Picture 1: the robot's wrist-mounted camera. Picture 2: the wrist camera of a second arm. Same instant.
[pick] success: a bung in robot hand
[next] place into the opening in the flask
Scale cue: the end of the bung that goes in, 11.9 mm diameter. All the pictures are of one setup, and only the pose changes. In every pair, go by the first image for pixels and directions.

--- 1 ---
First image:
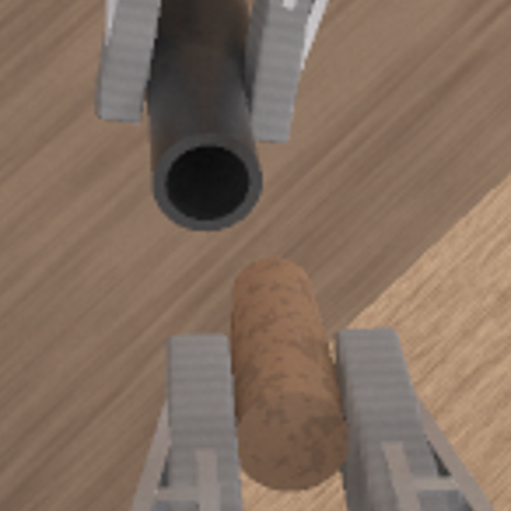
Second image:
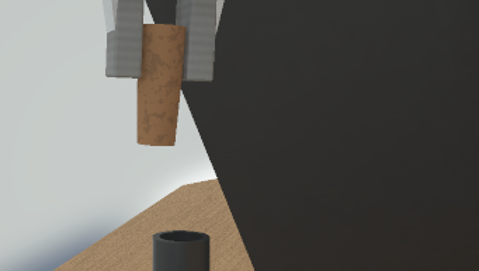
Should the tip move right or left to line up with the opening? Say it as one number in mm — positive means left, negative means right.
6

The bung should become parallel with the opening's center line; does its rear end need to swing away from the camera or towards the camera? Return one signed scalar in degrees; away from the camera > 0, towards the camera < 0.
3.0

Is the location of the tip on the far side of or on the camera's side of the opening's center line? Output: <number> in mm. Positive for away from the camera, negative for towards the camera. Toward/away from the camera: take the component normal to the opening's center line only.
3

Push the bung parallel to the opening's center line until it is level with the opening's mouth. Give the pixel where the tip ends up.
x=253, y=196

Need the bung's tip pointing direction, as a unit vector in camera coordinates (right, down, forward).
[-0.02, -0.30, 0.95]

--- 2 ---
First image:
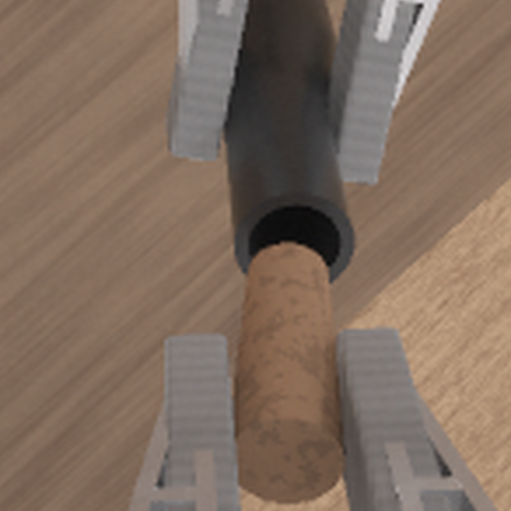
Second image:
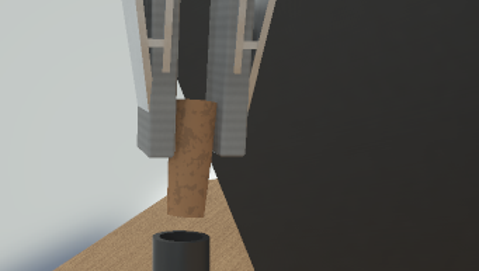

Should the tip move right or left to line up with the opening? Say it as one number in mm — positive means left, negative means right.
-1

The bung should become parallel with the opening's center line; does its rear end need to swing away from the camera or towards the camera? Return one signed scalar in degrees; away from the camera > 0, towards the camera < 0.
-2.2

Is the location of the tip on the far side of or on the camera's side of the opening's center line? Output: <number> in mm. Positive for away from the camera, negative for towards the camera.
1

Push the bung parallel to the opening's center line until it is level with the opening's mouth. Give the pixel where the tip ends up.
x=284, y=250

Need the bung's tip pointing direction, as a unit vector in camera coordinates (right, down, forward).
[0.05, -0.45, 0.89]

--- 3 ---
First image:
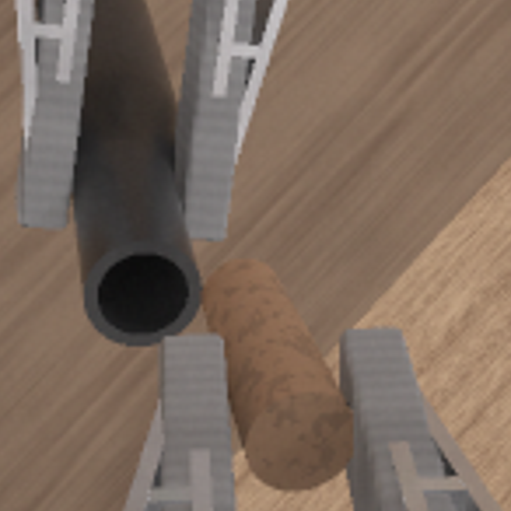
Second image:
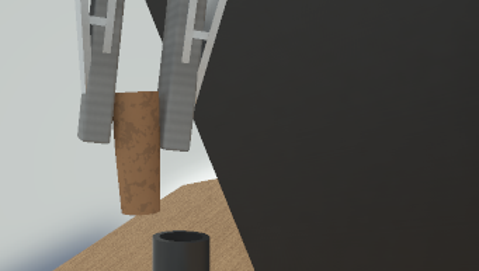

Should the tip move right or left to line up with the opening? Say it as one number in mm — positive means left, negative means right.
12

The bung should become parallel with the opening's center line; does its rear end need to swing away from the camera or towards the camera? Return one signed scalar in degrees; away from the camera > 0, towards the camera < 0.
-0.8

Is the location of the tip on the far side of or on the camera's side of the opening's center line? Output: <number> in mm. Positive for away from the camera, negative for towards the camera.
-1

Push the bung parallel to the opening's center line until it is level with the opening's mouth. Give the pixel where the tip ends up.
x=231, y=264

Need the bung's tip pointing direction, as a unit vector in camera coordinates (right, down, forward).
[-0.19, -0.30, 0.94]

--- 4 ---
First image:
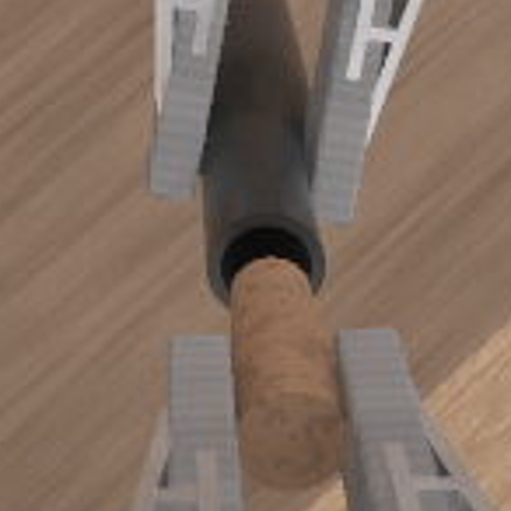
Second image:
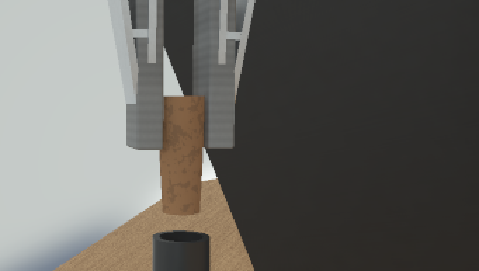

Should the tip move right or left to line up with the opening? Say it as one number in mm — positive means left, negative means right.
0

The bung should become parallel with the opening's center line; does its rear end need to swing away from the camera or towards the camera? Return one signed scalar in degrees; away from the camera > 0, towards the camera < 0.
-0.4

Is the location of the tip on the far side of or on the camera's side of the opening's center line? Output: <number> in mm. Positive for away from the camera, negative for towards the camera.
0

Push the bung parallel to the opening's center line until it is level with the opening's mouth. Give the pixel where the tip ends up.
x=266, y=267

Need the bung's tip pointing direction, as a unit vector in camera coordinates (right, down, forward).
[-0.03, -0.30, 0.95]

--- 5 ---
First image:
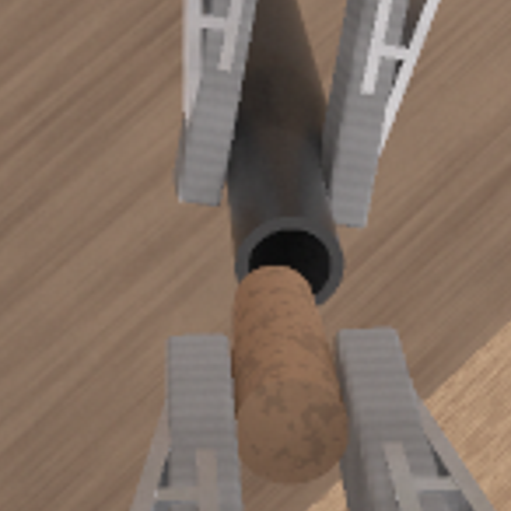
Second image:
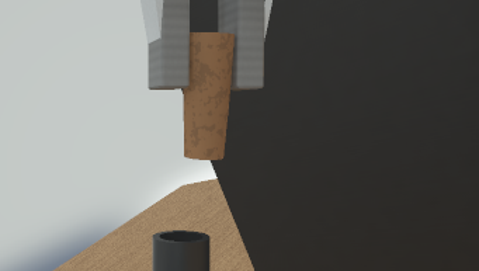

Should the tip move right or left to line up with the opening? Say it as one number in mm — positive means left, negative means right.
-3

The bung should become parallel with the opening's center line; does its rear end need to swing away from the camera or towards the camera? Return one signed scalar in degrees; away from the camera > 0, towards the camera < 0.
4.2

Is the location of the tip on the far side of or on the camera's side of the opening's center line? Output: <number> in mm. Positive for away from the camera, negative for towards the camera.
-8

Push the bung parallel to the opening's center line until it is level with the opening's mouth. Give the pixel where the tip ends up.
x=261, y=223

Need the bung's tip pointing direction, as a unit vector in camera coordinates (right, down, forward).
[-0.02, -0.22, 0.98]

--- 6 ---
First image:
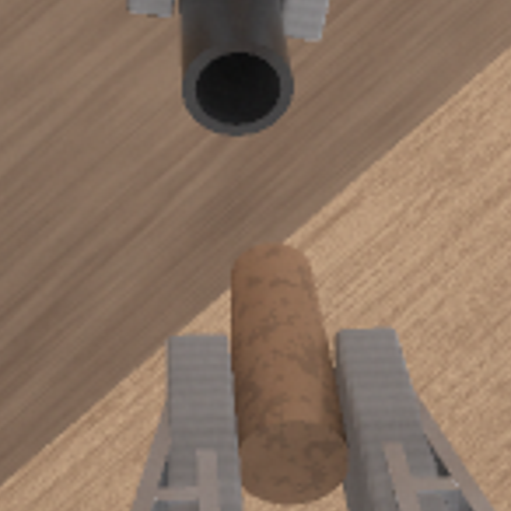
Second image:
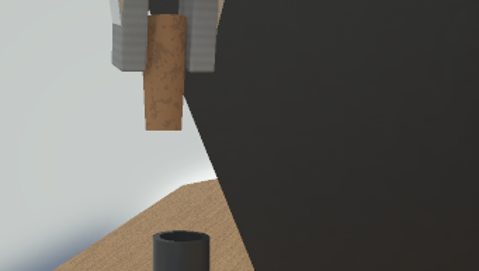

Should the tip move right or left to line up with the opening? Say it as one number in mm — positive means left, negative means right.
2

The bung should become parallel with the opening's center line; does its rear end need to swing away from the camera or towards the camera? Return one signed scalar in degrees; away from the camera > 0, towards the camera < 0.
0.0

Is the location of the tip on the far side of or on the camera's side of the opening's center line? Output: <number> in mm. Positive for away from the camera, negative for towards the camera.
10

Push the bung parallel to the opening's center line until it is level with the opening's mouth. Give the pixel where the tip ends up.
x=256, y=145

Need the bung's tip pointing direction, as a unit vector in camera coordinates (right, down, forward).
[-0.03, -0.46, 0.89]
